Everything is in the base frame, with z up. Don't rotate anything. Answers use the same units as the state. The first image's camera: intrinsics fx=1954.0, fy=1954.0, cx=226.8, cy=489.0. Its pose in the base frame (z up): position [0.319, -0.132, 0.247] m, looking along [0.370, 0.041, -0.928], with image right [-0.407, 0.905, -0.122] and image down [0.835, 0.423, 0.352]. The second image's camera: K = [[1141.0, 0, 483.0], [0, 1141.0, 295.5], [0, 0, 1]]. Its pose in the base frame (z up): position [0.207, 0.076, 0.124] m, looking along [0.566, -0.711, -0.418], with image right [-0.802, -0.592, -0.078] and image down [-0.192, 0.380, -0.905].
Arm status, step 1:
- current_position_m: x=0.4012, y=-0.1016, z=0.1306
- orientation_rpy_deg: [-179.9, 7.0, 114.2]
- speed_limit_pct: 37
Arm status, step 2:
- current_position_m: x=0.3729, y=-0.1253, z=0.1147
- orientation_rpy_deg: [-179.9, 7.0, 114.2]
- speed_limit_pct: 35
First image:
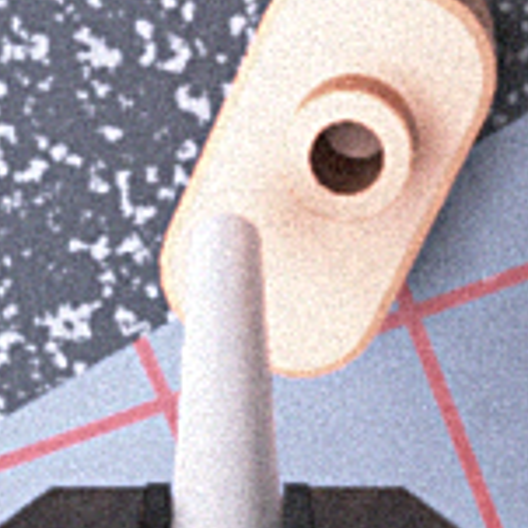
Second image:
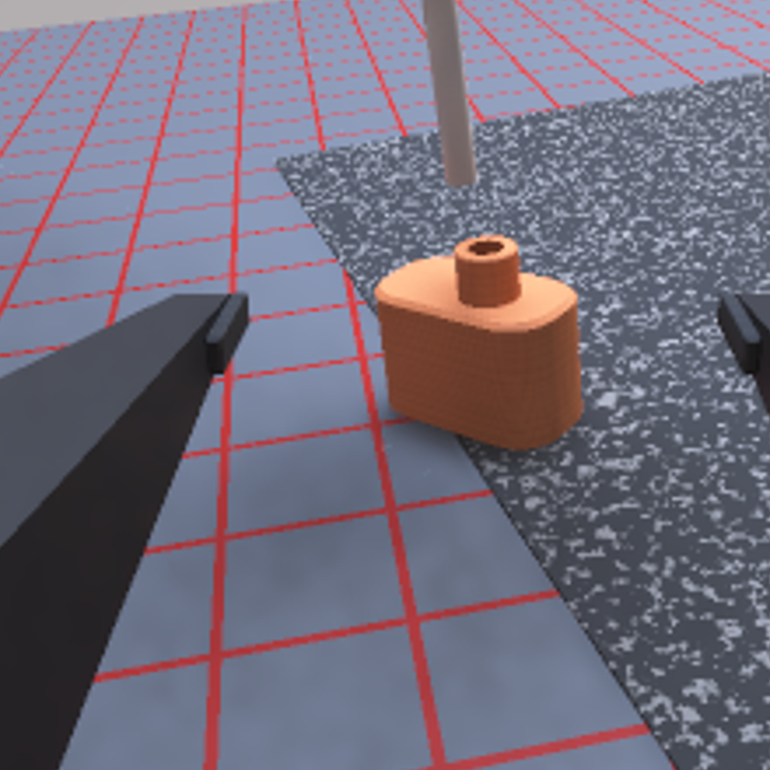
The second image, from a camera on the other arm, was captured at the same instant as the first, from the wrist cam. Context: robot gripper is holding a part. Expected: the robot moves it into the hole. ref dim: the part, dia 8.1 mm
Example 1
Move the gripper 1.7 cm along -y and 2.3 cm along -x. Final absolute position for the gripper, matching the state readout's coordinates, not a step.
x=0.3499, y=-0.1423, z=0.1147
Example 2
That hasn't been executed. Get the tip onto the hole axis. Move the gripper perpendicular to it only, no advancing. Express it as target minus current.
x=-0.0123, y=0.0082, z=0.0000
